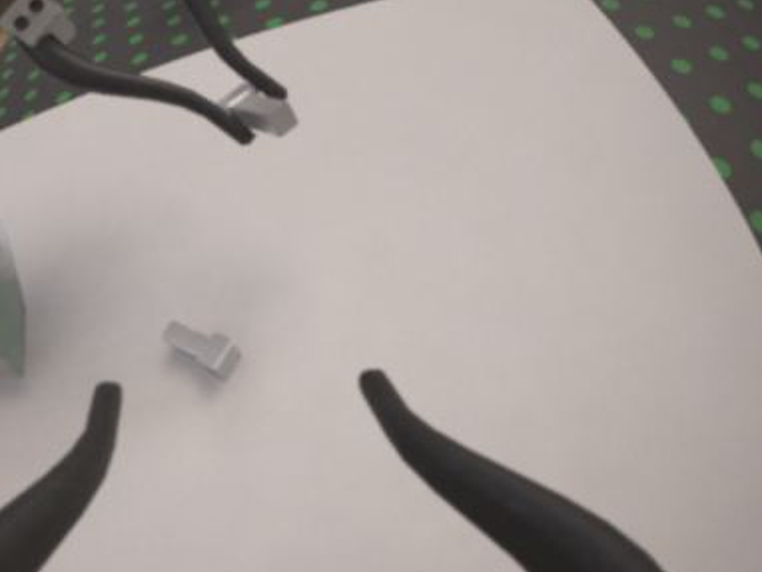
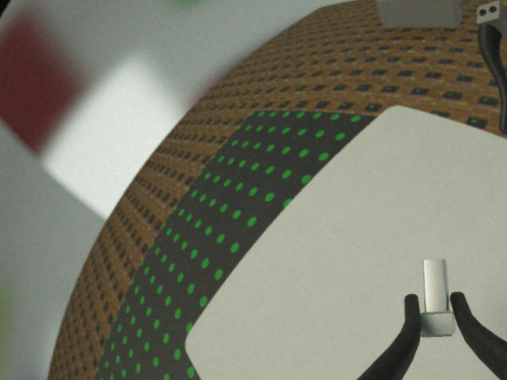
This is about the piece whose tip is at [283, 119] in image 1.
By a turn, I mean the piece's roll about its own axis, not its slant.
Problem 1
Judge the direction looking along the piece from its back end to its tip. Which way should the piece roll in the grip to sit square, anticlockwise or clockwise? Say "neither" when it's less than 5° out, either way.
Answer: clockwise
